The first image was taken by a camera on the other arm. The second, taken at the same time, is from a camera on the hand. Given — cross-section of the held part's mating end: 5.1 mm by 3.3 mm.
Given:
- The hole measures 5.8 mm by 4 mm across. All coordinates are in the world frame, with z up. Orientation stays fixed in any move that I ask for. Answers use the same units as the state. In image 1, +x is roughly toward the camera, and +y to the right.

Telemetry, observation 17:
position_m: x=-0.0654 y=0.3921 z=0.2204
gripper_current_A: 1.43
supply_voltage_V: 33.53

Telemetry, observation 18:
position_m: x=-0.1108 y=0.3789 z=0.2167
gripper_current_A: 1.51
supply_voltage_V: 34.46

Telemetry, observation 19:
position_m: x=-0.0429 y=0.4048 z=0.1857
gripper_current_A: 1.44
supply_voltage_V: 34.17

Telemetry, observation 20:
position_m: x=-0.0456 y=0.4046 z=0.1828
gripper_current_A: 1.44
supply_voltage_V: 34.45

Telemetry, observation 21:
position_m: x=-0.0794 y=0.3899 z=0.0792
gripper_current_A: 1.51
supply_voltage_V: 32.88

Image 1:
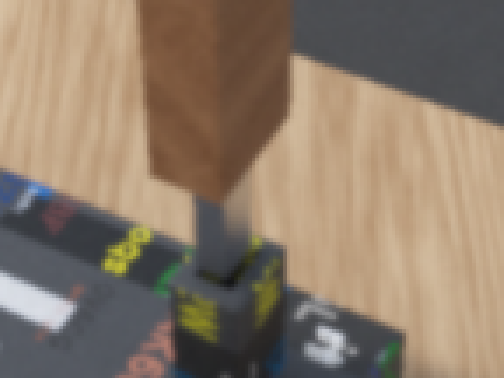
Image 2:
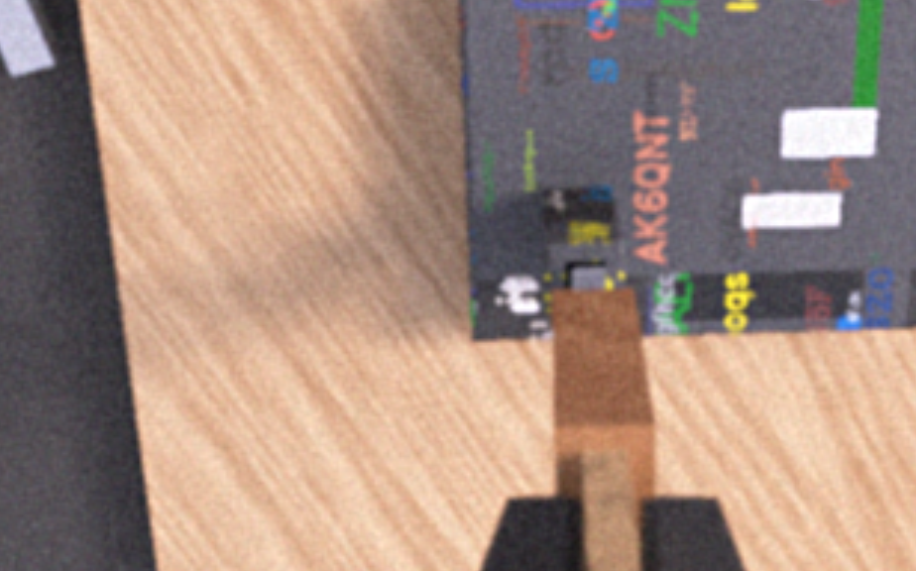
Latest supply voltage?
32.88 V
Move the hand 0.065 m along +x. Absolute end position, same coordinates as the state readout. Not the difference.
x=-0.0144 y=0.3899 z=0.0792
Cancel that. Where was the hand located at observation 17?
x=-0.0654 y=0.3921 z=0.2204
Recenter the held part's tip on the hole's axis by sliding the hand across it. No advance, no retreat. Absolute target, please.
x=-0.0794 y=0.3902 z=0.0792
